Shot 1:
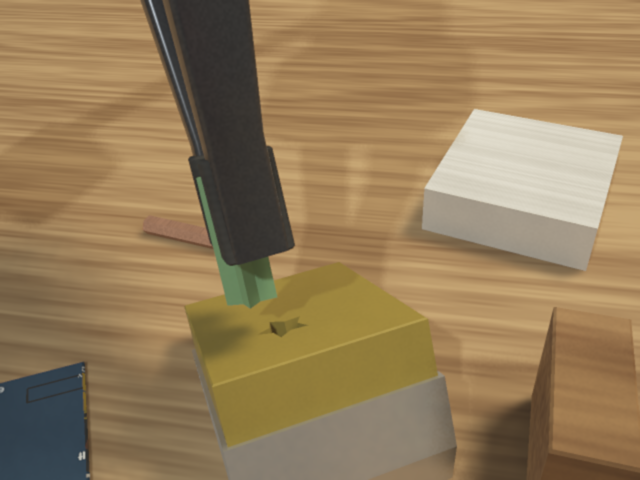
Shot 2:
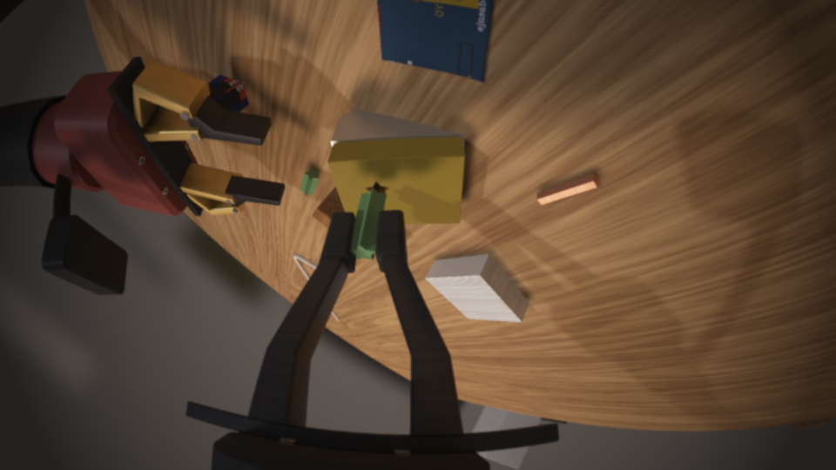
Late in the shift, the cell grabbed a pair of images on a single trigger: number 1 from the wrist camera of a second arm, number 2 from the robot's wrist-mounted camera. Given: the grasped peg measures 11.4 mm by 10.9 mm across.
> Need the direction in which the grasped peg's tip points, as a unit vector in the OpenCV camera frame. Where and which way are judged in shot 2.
[0.08, -0.82, 0.56]

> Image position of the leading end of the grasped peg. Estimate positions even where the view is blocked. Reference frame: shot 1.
(253, 298)

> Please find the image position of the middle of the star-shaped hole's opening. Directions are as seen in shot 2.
(378, 190)

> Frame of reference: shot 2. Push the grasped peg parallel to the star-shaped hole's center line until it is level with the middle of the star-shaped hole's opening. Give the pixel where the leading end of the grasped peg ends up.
(376, 182)

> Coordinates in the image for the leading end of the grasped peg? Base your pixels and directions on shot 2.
(374, 196)

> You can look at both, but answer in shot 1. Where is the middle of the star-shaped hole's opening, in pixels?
(283, 326)

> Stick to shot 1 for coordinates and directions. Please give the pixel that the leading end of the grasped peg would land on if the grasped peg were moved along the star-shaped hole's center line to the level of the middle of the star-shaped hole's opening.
(261, 333)

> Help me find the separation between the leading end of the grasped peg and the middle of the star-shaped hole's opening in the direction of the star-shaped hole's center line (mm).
8.6 mm

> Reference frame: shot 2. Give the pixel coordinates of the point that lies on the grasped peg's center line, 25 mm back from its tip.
(364, 243)

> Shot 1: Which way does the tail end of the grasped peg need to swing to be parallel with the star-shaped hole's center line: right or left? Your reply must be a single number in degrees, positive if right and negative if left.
-0.5

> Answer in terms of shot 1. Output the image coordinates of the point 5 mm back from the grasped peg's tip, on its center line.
(248, 277)

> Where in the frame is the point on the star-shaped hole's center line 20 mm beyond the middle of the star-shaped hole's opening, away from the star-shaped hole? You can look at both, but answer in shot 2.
(373, 224)

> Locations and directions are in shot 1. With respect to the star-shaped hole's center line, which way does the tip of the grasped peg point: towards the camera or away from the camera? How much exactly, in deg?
Away, 3.9 degrees

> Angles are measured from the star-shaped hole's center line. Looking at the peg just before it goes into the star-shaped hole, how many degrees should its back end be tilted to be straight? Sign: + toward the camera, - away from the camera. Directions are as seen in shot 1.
-3.9°
